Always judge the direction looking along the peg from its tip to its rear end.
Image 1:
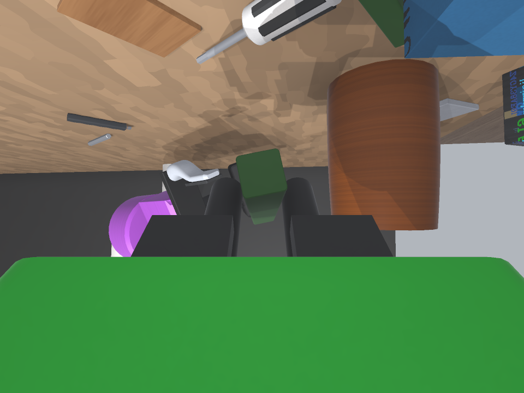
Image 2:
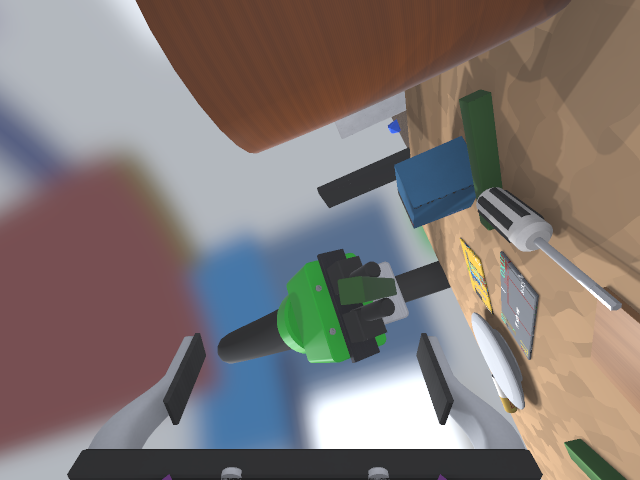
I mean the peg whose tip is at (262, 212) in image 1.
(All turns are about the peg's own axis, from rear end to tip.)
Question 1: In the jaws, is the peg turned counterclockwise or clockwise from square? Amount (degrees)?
clockwise, 12 degrees
